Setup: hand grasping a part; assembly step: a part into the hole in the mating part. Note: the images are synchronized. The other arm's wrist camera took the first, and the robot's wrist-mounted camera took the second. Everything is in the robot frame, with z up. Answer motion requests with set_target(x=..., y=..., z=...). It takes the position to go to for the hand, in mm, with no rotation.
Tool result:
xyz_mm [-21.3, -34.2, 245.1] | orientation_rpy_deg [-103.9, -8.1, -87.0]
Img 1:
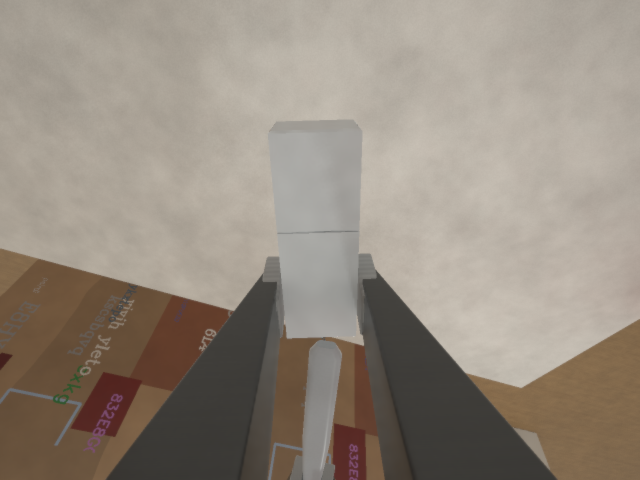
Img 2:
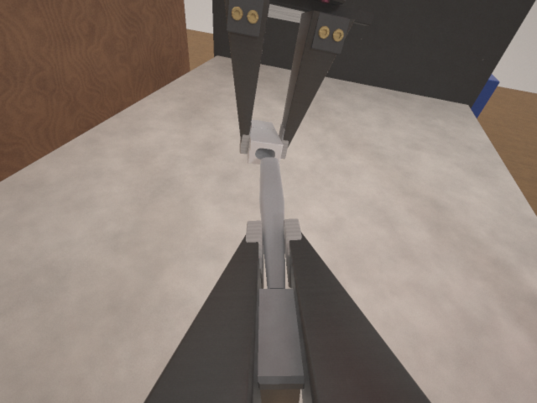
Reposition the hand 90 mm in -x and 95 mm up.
set_target(x=-111.3, y=-34.2, z=340.1)
